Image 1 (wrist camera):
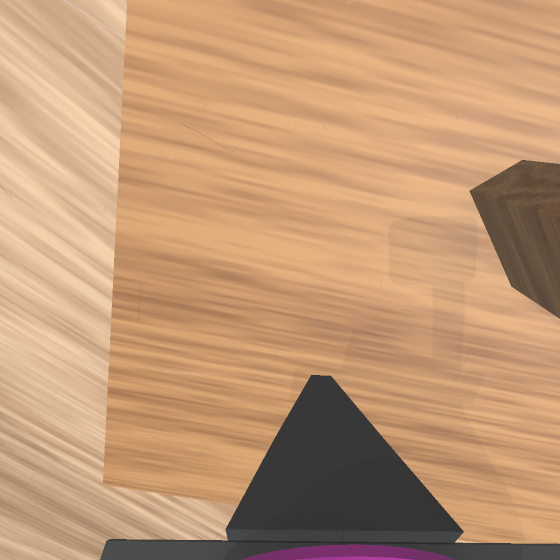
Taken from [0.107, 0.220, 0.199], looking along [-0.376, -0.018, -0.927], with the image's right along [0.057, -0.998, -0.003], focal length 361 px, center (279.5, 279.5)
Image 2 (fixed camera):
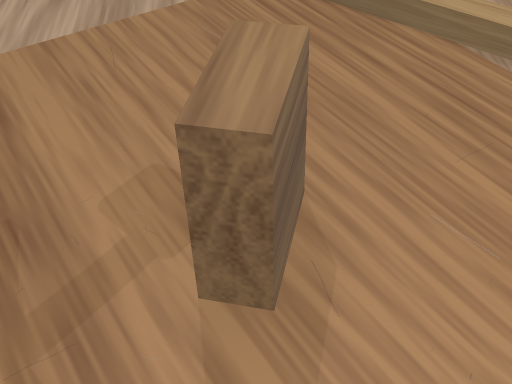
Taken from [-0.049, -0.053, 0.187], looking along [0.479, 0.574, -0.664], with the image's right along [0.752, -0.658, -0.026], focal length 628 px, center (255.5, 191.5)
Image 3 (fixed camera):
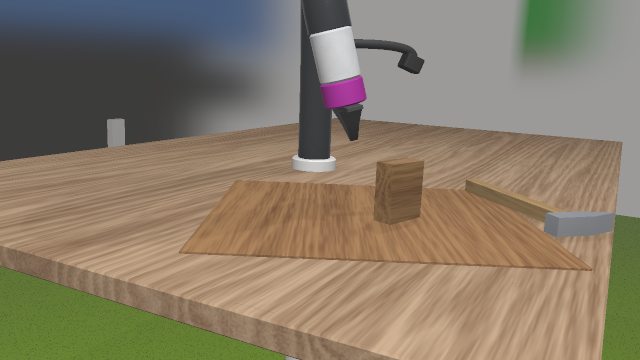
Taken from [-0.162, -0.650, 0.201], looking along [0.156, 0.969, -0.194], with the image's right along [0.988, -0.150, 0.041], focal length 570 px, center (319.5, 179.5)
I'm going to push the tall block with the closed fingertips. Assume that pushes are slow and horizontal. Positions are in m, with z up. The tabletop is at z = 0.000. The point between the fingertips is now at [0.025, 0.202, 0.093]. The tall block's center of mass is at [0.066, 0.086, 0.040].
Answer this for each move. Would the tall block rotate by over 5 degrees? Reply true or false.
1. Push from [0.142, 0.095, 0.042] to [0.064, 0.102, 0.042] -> true
